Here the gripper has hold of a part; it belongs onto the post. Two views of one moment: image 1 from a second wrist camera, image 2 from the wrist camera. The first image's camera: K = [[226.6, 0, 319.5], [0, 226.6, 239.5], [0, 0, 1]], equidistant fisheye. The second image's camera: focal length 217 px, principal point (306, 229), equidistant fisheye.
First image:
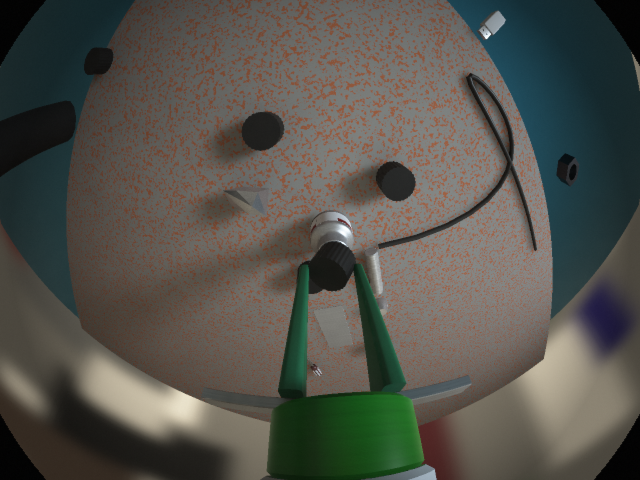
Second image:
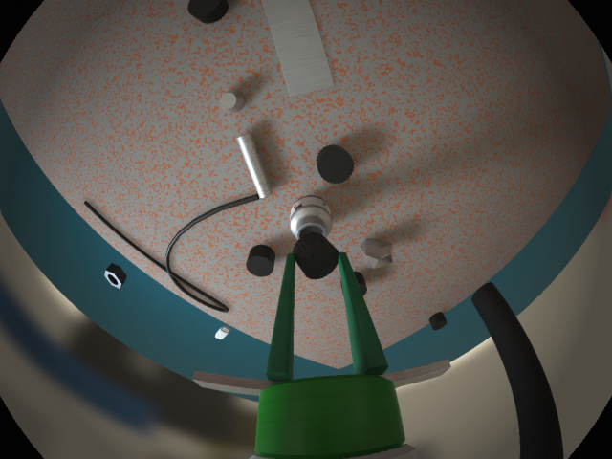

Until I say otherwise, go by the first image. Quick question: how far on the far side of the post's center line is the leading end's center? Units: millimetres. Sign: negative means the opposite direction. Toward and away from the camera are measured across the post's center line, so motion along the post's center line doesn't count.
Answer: -3.8
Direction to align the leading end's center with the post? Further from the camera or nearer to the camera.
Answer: further
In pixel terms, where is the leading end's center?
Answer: (337, 258)
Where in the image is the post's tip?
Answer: (333, 253)
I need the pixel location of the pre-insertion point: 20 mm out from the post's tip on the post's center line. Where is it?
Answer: (334, 268)
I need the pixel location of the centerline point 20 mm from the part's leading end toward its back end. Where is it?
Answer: (327, 273)
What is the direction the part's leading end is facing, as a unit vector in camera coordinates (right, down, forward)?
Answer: [0.41, -0.49, 0.77]
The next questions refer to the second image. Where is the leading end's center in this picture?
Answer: (309, 248)
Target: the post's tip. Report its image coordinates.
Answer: (311, 236)
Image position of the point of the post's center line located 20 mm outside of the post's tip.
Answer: (312, 249)
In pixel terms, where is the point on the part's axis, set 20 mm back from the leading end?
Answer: (321, 262)
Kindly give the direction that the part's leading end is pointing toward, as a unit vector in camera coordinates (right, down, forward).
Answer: [-0.43, -0.47, 0.77]
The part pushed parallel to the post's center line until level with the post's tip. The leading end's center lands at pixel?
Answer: (309, 240)
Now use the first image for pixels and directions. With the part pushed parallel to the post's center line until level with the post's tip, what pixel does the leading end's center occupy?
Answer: (336, 249)
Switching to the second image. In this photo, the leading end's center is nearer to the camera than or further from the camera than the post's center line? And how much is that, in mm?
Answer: further, 4.0 mm
